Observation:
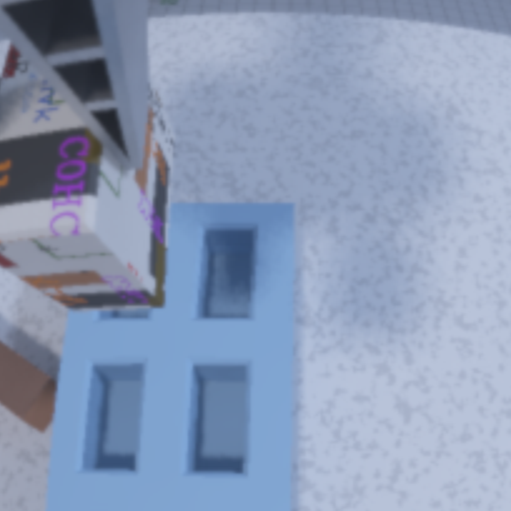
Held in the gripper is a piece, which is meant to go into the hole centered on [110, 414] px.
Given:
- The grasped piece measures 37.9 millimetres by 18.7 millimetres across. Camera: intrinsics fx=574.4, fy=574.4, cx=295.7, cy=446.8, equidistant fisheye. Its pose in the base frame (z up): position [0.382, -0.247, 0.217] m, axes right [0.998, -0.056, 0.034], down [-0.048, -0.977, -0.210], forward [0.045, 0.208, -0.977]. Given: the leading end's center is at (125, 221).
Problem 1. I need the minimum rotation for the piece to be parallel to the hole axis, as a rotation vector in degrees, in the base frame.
[-12, 3, 0]
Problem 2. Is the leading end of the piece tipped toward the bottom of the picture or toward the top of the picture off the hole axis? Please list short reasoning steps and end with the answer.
Leading end at (125, 221)
30 mm back along its center line: (74, 153)
If it were straight, that would be at (86, 122)
The difference has a component of 29.2 px toward the bottom of the picture
At about 4.64 px/mm, that's 29.2 / 4.64 = 6.3 mm
Its tail end leans asin(6.3 / 30) = 12° that way, so its leading end points toward the top of the picture
Answer: Up
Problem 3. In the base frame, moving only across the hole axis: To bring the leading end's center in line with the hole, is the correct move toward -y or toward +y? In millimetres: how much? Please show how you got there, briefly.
Move to the right ≈ -26.8 mm, along [1.00, -0.06, 0.00]
Move toward the bottom of the picture ≈ 15.4 mm, along [-0.06, -1.00, 0.00]
y: -26.8 × -0.06 + 15.4 × -1.0 = -13.8 mm
Answer: -y, 13.8 mm
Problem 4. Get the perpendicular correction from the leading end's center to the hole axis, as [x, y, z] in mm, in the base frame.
[-27.6, -13.9, 0.0]
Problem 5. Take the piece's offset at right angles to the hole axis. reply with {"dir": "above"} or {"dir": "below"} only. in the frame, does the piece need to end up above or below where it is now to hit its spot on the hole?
{"dir": "below"}
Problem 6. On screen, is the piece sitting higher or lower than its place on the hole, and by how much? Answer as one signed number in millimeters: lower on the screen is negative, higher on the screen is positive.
+15.4 mm
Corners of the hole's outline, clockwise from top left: (90, 362), (142, 362), (133, 469), (80, 468)
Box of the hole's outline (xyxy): [80, 362, 142, 469]
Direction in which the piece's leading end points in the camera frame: [0.00, 0.00, 1.00]
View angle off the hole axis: 22°
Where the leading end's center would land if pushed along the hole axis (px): (188, 371)
